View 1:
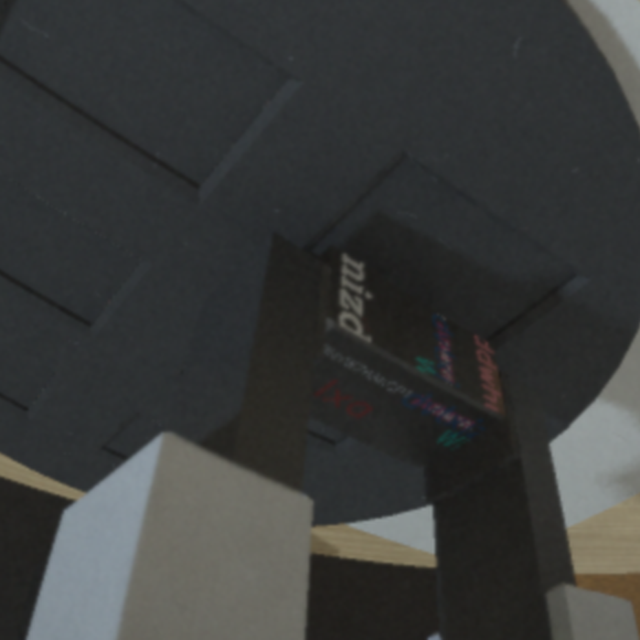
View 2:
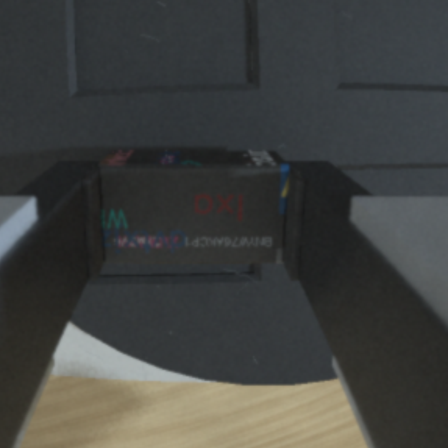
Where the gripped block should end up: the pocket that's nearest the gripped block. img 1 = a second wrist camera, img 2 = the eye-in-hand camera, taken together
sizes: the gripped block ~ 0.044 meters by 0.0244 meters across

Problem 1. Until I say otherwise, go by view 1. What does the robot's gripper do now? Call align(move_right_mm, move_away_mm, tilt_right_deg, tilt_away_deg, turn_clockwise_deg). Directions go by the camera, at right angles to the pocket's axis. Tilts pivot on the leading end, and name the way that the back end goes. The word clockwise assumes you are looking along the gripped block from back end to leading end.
align(14.8, -4.2, -1, 2, -2)
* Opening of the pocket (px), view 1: [446, 271]
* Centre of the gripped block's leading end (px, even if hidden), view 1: [378, 329]
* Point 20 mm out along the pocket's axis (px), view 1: [453, 343]
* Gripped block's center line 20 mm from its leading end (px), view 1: [378, 406]
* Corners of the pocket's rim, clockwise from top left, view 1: [303, 258], [402, 161], [579, 280], [479, 354]
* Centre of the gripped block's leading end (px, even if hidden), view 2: [193, 194]
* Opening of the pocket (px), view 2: [169, 228]
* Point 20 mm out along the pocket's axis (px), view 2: [164, 250]
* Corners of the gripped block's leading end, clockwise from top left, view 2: [114, 153], [272, 153], [269, 233], [117, 233]
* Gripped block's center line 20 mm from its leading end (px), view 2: [193, 216]
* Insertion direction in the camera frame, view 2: [0.02, -0.22, 0.98]
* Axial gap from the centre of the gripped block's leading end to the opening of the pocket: 11.9 mm
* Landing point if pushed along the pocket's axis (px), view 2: [194, 185]
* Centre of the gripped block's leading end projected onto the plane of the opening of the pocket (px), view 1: [378, 288]

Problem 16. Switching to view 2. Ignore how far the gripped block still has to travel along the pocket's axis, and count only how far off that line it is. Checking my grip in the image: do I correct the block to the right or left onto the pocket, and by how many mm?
Left, 7.6 mm

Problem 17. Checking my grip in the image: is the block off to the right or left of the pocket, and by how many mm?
Right, 7.6 mm

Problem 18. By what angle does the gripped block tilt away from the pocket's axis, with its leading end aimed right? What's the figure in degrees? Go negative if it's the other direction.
-1

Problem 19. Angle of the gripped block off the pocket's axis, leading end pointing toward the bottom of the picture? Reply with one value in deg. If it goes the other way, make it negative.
-2
